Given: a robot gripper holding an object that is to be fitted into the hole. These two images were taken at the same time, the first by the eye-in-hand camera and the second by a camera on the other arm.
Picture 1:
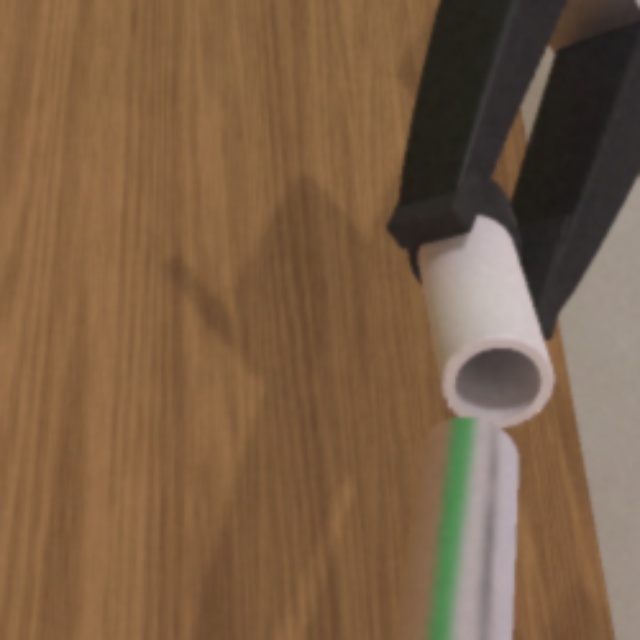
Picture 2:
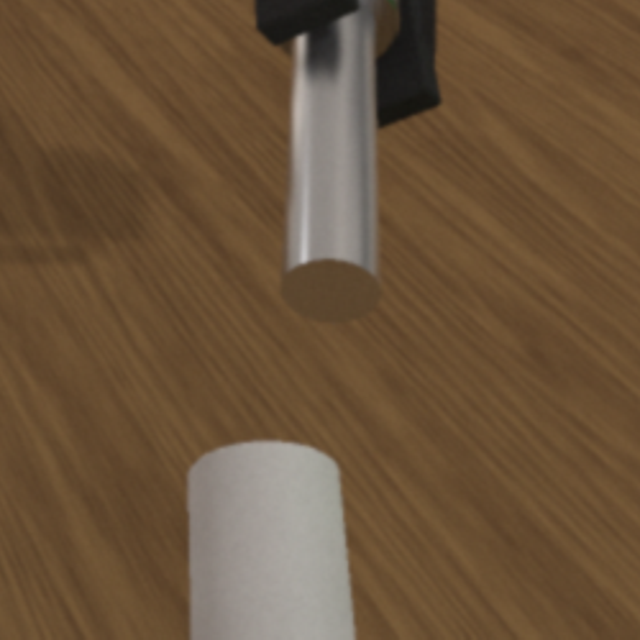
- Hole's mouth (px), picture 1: (498, 383)
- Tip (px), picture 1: (469, 457)
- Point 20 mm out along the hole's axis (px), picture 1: (523, 486)
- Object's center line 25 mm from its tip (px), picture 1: (455, 620)
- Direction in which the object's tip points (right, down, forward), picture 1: [0.20, -0.34, 0.92]
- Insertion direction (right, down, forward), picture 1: [0.00, -0.35, 0.94]
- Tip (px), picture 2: (330, 291)
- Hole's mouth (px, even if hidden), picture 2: (263, 471)
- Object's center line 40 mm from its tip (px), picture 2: (333, 63)
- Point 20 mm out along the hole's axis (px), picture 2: (252, 298)
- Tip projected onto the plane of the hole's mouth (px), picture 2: (349, 479)
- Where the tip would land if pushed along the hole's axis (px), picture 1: (447, 346)
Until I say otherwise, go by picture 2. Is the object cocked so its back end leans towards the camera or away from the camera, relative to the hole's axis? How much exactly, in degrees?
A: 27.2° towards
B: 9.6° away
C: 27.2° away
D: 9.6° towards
B
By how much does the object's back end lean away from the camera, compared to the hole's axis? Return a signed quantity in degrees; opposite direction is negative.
9.6
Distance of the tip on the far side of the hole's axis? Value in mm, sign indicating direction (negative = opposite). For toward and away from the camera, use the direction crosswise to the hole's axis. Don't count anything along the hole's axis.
3.2
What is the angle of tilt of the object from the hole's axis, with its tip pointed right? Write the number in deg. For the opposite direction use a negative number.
-5.7
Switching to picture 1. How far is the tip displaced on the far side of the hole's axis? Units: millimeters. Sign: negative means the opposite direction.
-7.7
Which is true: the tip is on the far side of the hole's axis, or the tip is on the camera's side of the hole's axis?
Camera's side
